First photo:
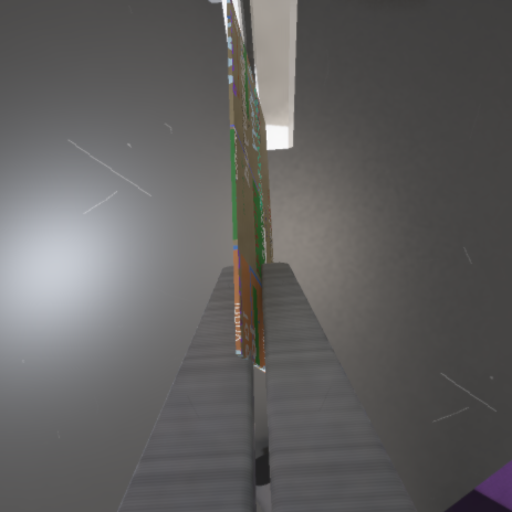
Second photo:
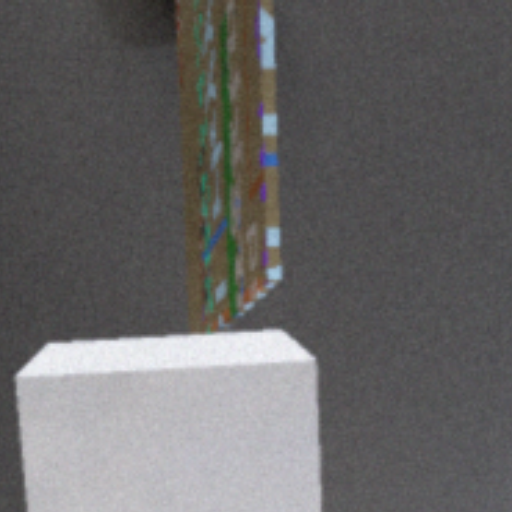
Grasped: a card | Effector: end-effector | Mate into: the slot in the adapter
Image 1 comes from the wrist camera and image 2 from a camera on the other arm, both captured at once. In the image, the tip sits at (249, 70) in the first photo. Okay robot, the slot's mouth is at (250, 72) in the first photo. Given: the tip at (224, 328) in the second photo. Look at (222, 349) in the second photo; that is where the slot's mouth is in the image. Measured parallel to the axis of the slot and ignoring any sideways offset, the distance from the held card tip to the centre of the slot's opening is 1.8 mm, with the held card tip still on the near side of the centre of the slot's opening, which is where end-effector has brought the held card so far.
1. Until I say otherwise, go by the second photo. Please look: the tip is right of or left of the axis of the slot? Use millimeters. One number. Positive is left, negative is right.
-0.3
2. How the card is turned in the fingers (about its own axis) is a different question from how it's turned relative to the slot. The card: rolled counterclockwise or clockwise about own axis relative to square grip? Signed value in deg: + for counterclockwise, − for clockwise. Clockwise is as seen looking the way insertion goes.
7
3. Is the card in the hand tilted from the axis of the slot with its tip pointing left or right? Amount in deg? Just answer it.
left, 1°
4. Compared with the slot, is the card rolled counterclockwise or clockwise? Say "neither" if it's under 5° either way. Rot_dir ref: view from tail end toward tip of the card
counterclockwise
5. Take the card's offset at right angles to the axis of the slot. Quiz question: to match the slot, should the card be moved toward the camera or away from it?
Away from it
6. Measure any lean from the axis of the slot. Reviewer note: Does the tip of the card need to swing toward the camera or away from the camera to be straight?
The tip needs to swing 4° away from the camera.
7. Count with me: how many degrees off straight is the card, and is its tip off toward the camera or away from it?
4 degrees, toward the camera.
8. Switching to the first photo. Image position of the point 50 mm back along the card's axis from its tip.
(256, 228)
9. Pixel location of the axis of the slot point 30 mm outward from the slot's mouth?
(256, 156)
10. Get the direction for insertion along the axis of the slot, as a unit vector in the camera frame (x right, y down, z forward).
[-0.05, -0.92, 0.38]
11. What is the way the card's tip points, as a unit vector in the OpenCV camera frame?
[-0.04, -0.95, 0.32]
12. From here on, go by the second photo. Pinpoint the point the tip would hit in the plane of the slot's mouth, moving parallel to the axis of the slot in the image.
(225, 348)
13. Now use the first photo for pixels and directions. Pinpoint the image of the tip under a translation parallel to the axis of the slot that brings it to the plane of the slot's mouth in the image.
(249, 65)
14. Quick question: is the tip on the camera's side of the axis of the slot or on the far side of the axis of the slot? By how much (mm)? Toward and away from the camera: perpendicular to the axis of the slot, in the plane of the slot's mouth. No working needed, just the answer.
camera's side, 2.4 mm
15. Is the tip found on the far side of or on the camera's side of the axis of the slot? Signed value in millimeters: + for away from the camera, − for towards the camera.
-2.4
